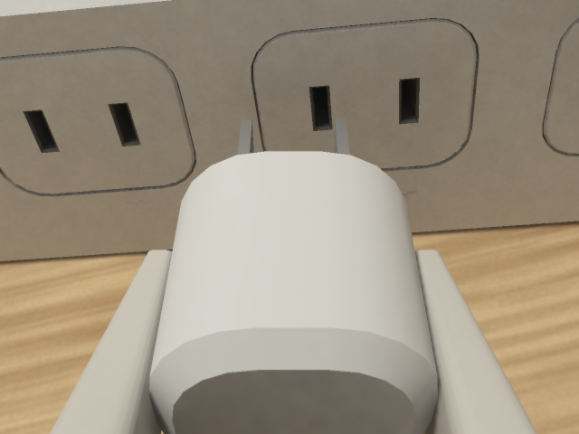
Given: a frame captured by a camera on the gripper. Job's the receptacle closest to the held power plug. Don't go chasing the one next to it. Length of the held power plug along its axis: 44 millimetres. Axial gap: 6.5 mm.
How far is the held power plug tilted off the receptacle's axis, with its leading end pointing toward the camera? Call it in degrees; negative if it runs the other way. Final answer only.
0.5
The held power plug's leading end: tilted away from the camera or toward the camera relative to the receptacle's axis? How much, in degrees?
0.5° toward
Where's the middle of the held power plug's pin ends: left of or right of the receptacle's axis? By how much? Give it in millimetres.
10.4 mm left
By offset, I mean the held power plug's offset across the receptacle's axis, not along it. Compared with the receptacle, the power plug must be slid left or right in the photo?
Right
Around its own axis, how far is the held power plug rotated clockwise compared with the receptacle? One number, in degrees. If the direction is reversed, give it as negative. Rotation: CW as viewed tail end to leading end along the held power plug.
5.6
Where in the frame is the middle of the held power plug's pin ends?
(293, 136)
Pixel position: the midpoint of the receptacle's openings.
(364, 105)
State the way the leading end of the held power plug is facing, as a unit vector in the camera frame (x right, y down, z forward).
[0.00, -0.69, 0.73]
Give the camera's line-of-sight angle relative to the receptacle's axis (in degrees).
34.0
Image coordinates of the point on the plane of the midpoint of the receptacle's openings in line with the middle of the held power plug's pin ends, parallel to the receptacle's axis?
(293, 110)
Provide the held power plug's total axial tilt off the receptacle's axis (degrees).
0.5
